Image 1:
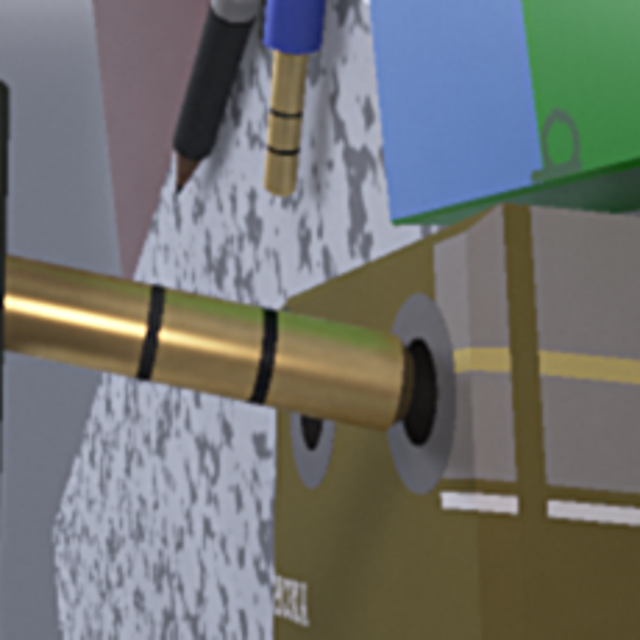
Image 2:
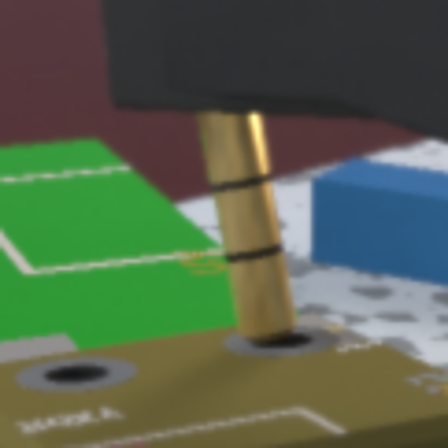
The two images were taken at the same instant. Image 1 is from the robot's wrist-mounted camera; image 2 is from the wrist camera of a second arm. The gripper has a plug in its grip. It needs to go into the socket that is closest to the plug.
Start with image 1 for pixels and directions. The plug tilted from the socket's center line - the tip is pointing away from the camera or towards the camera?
towards
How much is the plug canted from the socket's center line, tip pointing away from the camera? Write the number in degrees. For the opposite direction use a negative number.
-6
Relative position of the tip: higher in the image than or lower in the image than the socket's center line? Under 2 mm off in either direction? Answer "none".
none
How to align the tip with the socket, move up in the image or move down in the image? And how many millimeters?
down, 0.3 mm
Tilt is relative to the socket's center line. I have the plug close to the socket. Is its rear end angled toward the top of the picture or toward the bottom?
Top
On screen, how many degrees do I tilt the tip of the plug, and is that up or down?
6°, up
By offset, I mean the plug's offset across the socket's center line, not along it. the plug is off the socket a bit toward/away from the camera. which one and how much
away, 1.2 mm
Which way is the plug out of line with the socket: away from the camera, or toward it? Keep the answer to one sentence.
It is out of line away from the camera.
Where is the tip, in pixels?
x=404, y=385
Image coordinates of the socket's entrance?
x=418, y=391
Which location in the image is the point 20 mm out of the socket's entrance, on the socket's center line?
x=114, y=362
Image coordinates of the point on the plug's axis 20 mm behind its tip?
x=105, y=323
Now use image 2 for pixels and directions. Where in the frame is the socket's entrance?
x=281, y=341
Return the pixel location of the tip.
x=269, y=337
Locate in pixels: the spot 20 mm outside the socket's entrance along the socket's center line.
x=274, y=155
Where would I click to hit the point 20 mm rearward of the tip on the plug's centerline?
x=235, y=153
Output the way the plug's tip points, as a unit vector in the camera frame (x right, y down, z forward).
[0.19, 0.96, 0.20]
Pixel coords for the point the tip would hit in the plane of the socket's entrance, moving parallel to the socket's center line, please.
x=270, y=341
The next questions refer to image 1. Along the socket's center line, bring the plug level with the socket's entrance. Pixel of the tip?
x=411, y=386
